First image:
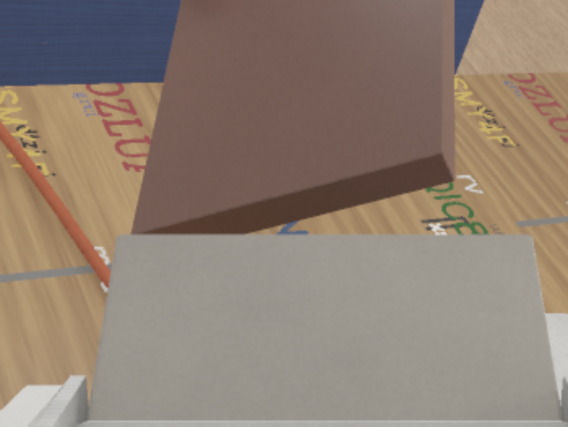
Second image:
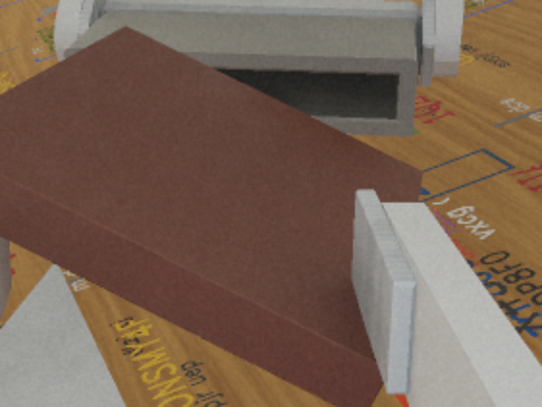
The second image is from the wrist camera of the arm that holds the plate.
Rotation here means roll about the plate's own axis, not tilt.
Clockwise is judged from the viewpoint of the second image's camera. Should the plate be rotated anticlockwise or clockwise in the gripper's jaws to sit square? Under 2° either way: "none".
anticlockwise
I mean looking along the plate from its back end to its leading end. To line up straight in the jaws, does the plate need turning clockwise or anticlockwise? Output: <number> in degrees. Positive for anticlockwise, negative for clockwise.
24
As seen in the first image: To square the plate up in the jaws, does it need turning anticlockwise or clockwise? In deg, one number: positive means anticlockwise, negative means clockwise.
-24
